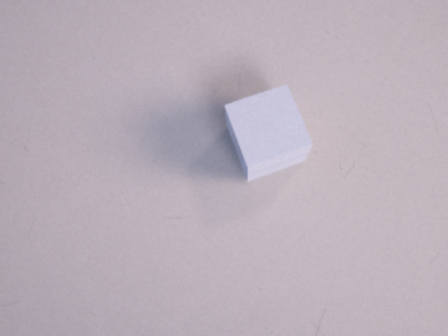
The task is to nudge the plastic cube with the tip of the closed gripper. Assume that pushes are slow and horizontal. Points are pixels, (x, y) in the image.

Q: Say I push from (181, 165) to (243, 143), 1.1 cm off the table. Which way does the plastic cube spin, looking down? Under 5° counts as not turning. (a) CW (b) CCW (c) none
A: c
